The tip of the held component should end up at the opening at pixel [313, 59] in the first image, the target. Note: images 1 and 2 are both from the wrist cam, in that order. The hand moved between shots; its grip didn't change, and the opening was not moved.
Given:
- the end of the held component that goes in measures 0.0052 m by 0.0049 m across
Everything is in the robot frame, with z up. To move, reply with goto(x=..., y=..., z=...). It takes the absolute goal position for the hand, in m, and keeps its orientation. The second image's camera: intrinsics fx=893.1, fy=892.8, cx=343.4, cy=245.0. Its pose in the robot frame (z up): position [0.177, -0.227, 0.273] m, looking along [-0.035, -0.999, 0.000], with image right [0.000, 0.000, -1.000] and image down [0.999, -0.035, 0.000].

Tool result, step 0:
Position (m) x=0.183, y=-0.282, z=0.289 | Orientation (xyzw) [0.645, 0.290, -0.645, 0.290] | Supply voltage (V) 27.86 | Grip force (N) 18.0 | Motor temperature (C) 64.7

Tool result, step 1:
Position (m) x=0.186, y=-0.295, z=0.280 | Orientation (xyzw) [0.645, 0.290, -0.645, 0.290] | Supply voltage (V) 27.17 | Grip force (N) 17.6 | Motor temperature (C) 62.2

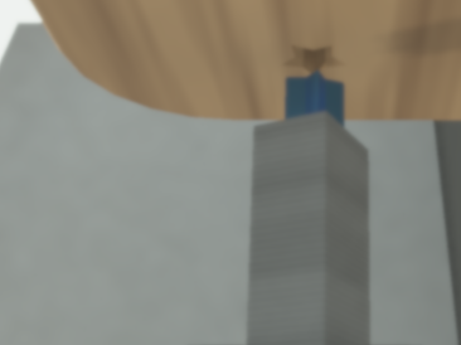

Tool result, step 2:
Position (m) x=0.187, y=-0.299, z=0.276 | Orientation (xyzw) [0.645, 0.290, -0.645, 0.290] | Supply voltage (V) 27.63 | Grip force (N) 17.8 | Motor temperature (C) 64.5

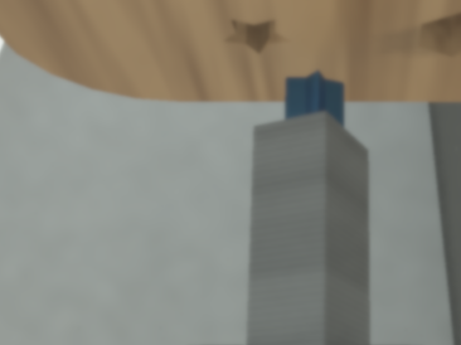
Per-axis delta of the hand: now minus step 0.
x=0.004, y=-0.017, z=-0.013
